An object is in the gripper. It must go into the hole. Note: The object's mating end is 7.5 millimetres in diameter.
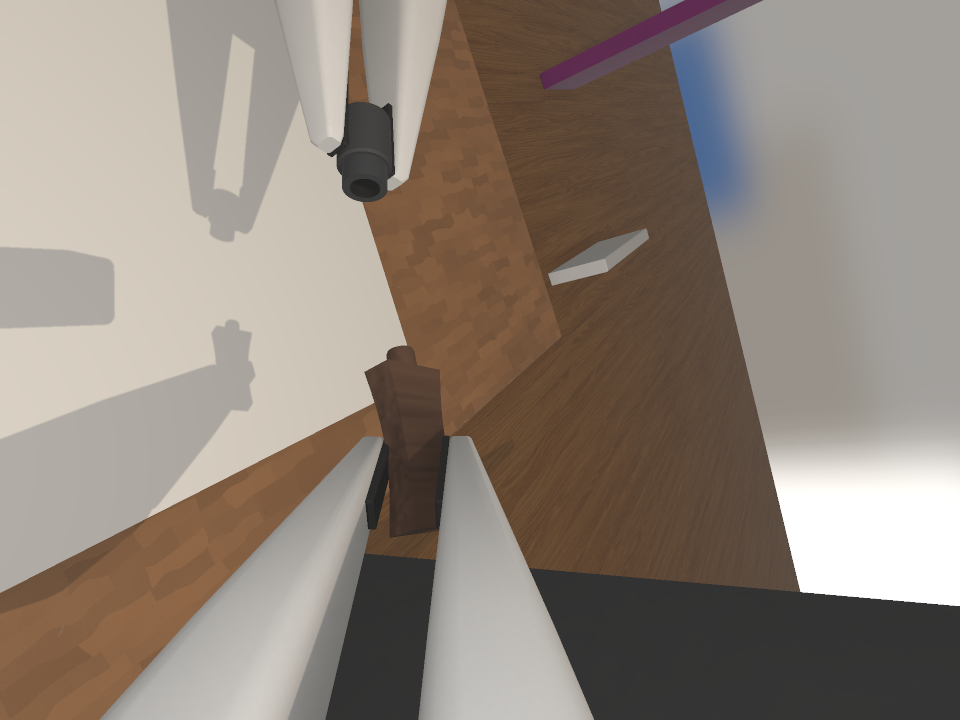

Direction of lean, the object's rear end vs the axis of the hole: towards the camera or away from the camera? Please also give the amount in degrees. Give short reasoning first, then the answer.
If it were straight, the object would be seen about 69° from end-on
It's seen about 68° from end-on
Its rear end leans 69 - 68 = 1° towards the camera, so its leading end points away from the camera
Answer: 1° towards
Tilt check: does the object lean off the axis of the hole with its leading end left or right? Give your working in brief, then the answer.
Leading end at (399, 350)
30 mm back along its center line: (419, 461)
If it were straight, that would be at (404, 464)
The difference has a component of 15.2 px right
At about 4.1 px/mm, that's 15.2 / 4.1 = 3.7 mm
Its rear end leans asin(3.7 / 30) = 7° that way, so its leading end points left
Answer: left
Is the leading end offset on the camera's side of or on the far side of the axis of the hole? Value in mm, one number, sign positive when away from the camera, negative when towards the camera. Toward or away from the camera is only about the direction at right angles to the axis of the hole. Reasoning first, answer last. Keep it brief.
Leading end at (399, 350), hole at (365, 188)
Gap along the axis ≈ 46.6 mm
Pushed straight in, it lands at (393, 202)
Its miss has a component of 12.9 px away from the camera
Scale that way ≈ 2.17 px/mm
Offset = 12.9 / 2.17 = 5.9 mm
Answer: +5.9
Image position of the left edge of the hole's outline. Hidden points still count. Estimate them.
(349, 188)
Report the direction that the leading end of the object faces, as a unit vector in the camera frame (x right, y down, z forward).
[-0.21, -0.92, 0.34]
